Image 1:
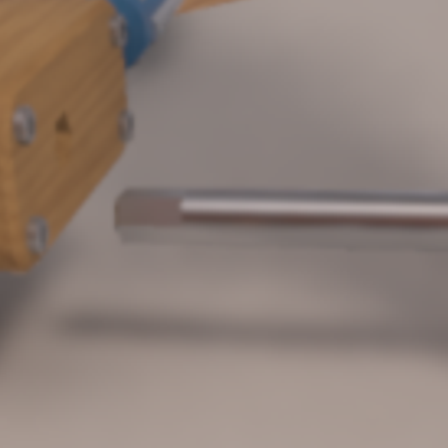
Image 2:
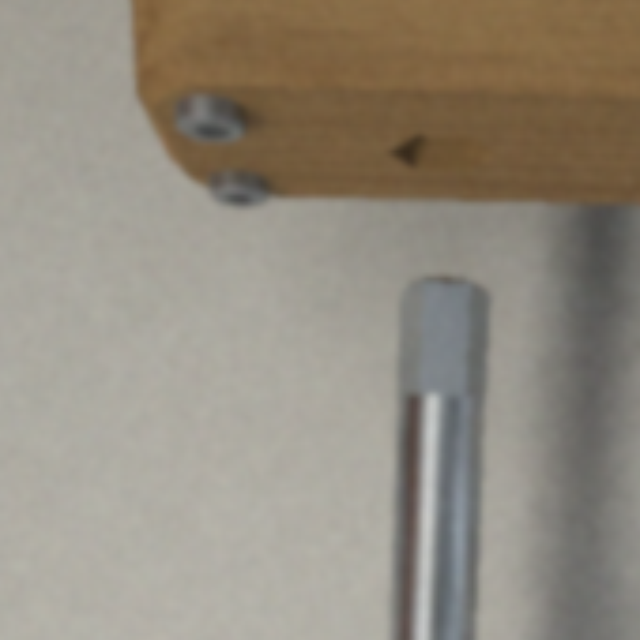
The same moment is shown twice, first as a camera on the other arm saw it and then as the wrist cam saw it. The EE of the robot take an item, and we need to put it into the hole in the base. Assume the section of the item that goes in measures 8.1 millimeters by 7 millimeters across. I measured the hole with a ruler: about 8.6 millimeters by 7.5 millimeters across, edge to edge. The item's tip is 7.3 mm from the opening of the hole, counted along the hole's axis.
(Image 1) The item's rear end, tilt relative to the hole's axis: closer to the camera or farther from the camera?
Closer
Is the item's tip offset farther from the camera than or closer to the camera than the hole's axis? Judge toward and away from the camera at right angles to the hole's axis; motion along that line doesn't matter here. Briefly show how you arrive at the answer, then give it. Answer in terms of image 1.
Image 1: leading end at (121, 215), hole at (63, 142)
Image 2: leading end at (445, 286), hole at (443, 153)
Let g be the gap along the axis, d the offset away from image 1's camera, and s the offset downward in image 1
s ≈ 10.3 mm
In image 1 it looks 8.2 mm out along the axis: 0.95 g + 0.3 d - 0.01 s = 8.2
In image 2 it looks 0.1 mm across the axis (right is positive): 0.93 d - 0.36 s = 0.1
Solving: g = 7.4 mm, d = 4.1 mm
=> Farther
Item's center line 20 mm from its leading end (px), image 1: (258, 217)
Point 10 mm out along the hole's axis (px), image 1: (132, 141)
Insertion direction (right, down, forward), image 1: [-0.95, -0.04, 0.31]
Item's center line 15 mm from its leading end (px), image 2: (439, 458)
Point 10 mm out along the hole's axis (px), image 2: (444, 286)
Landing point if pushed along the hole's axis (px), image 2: (444, 199)
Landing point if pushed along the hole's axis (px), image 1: (72, 215)
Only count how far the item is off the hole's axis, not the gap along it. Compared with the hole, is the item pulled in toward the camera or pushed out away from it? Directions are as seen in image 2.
Pushed out
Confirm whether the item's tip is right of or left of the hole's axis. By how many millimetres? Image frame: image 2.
0.1 mm right
